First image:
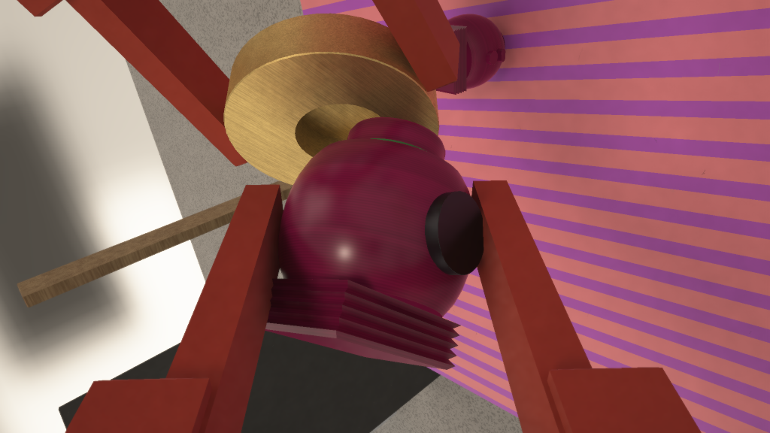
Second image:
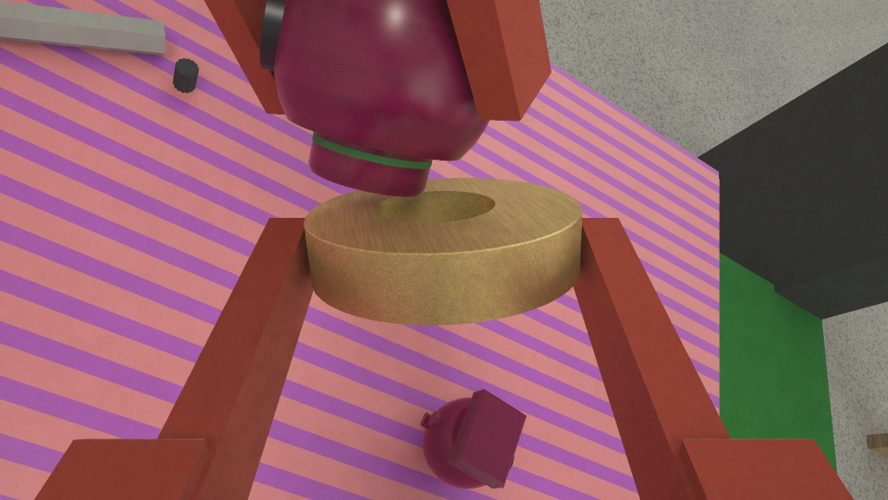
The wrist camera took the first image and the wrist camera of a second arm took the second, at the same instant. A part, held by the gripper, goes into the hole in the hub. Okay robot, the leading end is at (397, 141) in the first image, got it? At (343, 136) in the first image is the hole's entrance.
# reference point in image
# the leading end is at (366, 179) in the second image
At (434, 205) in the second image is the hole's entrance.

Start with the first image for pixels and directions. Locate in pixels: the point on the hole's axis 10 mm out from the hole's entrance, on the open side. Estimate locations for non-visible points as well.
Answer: (342, 160)
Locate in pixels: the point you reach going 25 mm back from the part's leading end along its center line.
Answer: (382, 213)
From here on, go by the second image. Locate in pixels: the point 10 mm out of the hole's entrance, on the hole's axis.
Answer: (432, 167)
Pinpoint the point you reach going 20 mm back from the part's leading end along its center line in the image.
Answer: (382, 105)
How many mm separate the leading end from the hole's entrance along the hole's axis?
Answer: 6.6 mm
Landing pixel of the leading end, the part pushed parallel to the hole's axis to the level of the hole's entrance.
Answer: (368, 203)
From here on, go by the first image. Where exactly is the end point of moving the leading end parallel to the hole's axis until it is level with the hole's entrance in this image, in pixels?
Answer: (396, 126)
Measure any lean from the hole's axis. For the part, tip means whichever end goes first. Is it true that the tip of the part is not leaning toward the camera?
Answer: No
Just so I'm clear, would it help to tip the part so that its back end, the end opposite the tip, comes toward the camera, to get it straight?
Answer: Yes
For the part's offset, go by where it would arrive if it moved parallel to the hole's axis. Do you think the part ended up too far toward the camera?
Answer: Yes
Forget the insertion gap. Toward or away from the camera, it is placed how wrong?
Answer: Too much toward the camera
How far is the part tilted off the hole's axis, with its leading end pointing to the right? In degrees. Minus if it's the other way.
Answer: +12
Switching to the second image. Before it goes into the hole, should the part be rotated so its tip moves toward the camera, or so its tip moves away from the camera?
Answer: It should be rotated so its tip moves away from the camera.
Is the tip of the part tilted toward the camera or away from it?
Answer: toward
